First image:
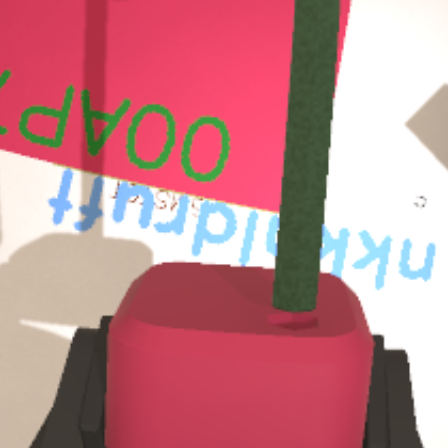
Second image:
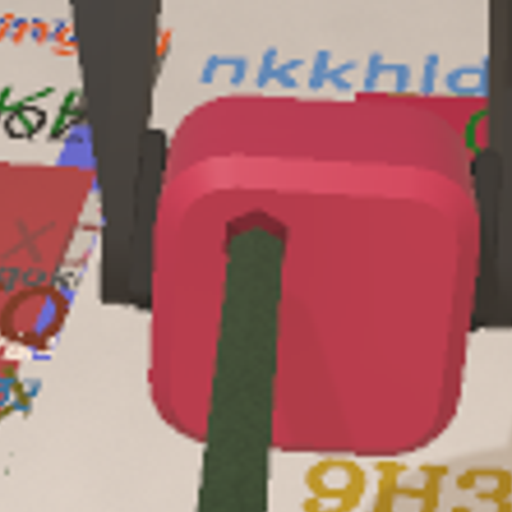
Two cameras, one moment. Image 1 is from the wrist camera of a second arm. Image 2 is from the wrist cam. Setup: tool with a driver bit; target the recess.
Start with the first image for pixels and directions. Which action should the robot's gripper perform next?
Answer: It's lined up and straight, so guide it straight in.
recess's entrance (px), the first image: (293, 320)
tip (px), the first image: (293, 306)
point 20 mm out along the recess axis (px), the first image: (307, 137)
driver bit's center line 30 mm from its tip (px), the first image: (315, 26)
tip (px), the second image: (256, 252)
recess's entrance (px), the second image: (256, 240)
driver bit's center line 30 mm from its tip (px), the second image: (238, 438)
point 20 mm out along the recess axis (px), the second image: (247, 356)
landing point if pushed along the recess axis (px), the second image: (256, 244)
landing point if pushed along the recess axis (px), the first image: (292, 319)
